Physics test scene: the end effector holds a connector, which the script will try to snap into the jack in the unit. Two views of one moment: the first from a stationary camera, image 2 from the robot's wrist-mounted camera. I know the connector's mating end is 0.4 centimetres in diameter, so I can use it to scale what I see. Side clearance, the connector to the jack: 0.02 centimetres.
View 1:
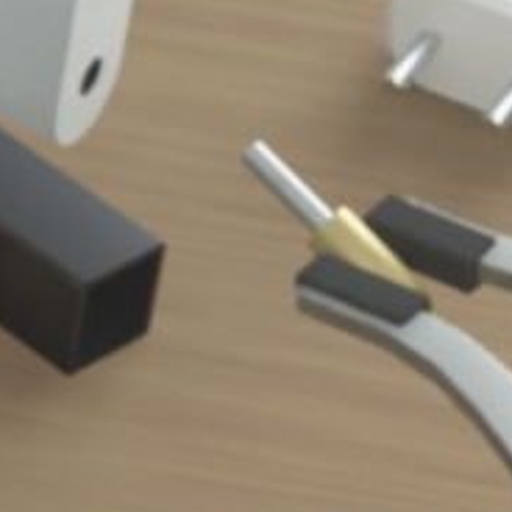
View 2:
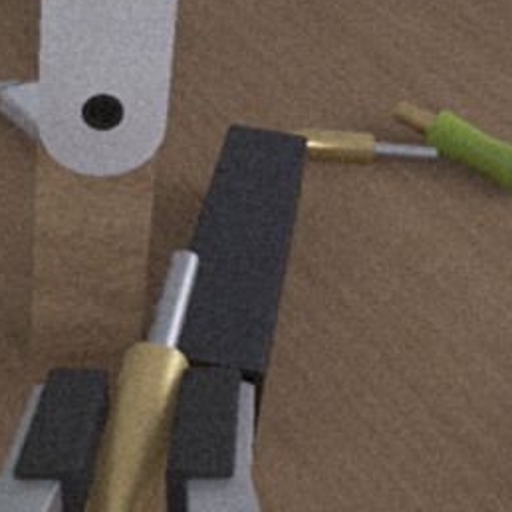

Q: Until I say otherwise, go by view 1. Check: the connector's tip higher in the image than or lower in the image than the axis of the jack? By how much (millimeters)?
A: 0.5 mm lower
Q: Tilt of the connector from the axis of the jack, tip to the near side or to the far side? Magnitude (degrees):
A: 3° to the far side
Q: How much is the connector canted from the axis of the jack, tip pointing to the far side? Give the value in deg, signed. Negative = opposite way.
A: 3
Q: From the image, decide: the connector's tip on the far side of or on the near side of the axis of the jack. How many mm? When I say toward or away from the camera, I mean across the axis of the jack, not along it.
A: 16.1 mm to the far side
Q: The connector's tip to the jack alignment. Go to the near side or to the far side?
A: Near side
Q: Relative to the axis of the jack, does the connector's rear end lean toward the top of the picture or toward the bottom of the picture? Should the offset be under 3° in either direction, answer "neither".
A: Down
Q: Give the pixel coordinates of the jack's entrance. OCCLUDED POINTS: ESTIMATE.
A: (90, 76)
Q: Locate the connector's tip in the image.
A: (248, 150)
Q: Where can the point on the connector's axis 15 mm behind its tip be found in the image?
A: (314, 216)
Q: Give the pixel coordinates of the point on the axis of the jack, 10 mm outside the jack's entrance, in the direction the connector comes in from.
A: (148, 101)
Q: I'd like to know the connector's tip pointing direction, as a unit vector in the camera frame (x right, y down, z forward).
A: [-0.61, -0.70, 0.38]
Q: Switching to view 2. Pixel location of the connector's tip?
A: (185, 257)
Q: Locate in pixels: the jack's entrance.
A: (102, 112)
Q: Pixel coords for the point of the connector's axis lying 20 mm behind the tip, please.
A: (153, 375)
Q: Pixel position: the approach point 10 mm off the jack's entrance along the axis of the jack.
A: (102, 146)
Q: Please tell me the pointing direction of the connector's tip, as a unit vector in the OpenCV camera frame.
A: [0.14, -0.60, 0.78]
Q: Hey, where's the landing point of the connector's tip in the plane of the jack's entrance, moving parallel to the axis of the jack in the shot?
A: (177, 170)
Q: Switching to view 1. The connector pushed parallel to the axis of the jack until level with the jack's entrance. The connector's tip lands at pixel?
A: (121, 93)
